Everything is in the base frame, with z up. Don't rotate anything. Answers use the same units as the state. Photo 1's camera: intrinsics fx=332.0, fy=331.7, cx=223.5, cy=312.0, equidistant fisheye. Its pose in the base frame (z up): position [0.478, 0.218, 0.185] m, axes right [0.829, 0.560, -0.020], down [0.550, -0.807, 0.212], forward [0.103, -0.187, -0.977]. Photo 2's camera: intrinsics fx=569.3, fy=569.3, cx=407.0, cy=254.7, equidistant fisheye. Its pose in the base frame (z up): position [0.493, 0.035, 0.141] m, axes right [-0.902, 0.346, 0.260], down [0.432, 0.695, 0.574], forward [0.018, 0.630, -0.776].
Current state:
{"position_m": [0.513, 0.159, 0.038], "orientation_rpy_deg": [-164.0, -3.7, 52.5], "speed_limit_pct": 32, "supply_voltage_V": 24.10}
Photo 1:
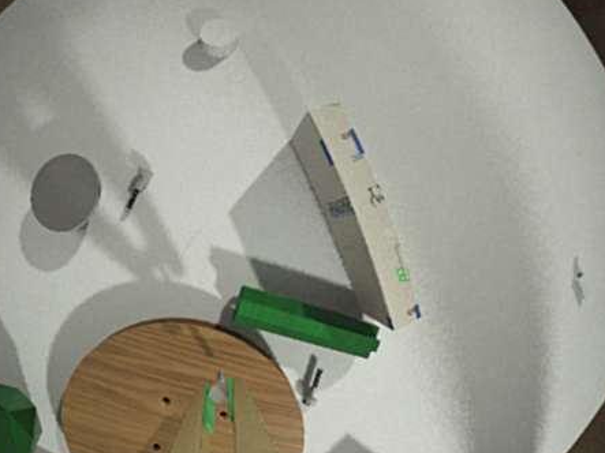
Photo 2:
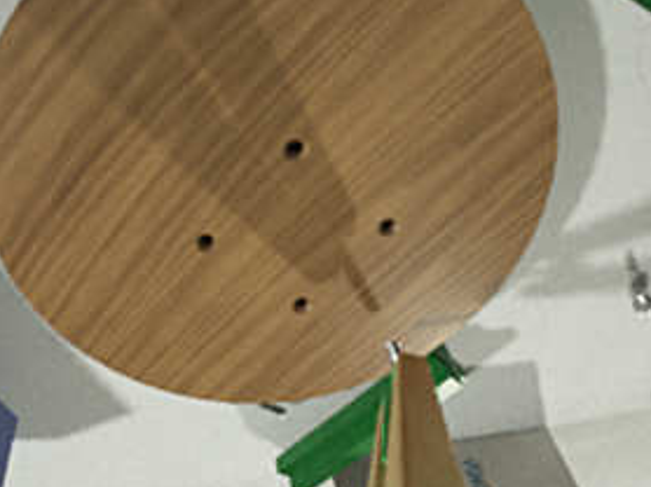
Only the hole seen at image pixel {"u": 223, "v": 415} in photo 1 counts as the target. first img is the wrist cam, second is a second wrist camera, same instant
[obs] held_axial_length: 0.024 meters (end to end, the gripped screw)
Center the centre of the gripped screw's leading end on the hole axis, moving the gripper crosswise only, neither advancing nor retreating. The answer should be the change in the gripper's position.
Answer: [0.017, -0.023, 0.000]
